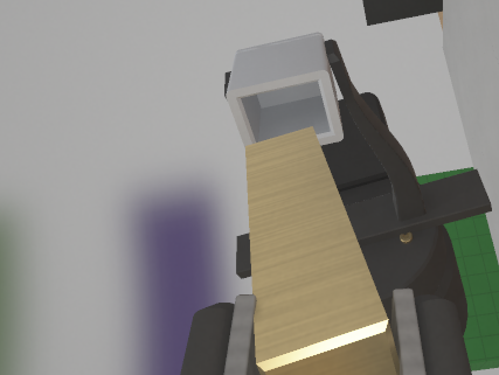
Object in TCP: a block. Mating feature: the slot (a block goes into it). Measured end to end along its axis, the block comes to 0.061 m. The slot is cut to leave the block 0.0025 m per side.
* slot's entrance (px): (286, 116)
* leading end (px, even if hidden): (285, 155)
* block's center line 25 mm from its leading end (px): (298, 214)
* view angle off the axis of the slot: 30 deg
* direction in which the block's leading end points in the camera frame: [-0.19, -0.35, 0.92]
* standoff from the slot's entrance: 21.5 mm
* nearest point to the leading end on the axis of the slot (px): (286, 166)
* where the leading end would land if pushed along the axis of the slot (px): (285, 107)
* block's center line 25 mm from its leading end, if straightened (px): (284, 236)
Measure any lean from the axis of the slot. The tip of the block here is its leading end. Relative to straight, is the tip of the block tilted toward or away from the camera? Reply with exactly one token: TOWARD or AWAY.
AWAY
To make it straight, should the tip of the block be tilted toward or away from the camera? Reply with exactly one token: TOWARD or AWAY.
TOWARD
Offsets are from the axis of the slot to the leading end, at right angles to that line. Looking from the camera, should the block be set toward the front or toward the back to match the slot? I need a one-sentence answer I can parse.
It should be set toward the back.
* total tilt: 12 deg
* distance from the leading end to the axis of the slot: 2.8 mm
